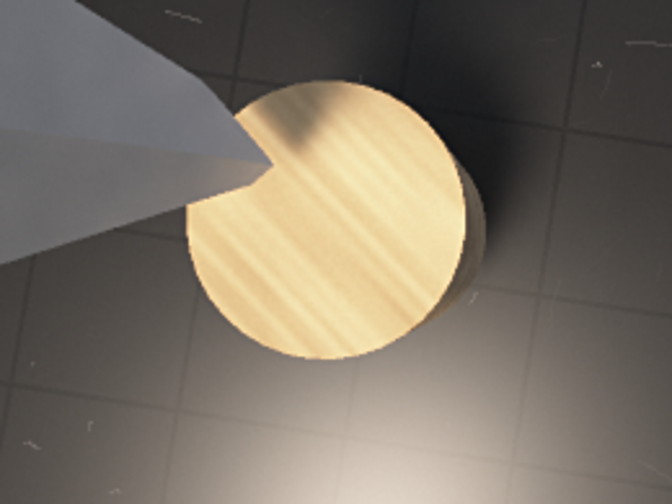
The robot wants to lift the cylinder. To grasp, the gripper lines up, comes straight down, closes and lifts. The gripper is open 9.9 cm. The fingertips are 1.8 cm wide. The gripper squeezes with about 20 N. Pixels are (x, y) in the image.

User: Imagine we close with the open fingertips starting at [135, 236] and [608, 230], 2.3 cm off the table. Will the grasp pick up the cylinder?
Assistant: Yes.
